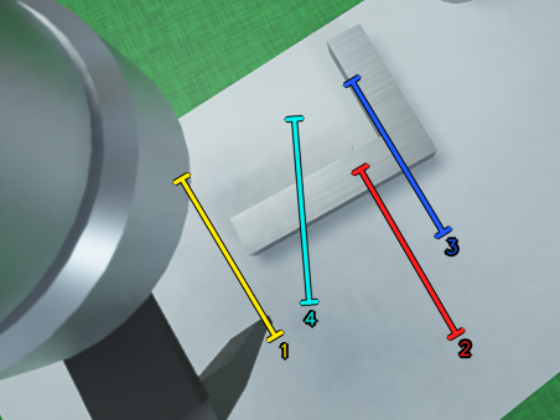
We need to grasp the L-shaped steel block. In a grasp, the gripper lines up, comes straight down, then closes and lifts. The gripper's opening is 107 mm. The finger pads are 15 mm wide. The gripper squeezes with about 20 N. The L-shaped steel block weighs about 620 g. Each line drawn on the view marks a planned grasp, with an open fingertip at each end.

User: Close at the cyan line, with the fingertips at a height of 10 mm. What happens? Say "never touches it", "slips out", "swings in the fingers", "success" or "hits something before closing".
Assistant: swings in the fingers
